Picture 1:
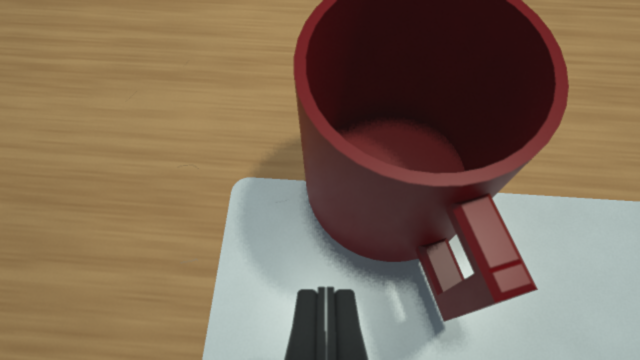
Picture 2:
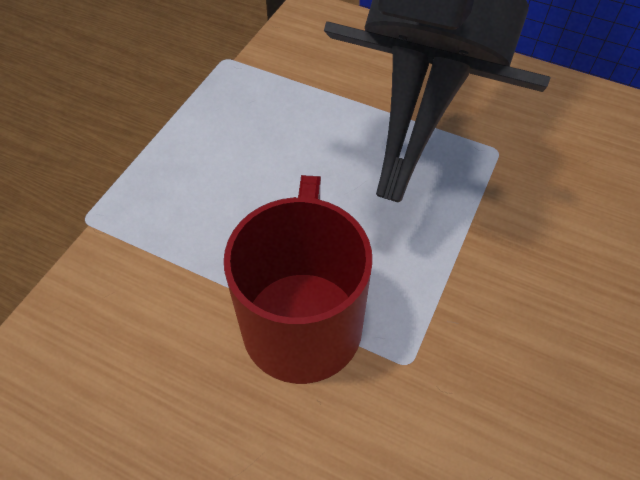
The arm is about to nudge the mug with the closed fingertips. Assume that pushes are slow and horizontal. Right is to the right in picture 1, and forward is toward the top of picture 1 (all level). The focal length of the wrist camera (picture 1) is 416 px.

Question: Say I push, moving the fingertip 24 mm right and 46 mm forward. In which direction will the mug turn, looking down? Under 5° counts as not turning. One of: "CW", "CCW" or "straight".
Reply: straight

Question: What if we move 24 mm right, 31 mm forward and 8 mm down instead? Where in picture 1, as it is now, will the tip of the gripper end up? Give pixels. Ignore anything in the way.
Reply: (402, 209)

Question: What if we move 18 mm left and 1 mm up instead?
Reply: (256, 309)

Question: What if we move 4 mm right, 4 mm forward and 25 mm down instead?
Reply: (337, 304)

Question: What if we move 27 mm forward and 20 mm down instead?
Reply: (325, 231)

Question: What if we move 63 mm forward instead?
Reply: (324, 106)

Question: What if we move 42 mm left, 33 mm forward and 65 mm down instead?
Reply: (228, 249)

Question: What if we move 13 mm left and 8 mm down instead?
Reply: (278, 313)
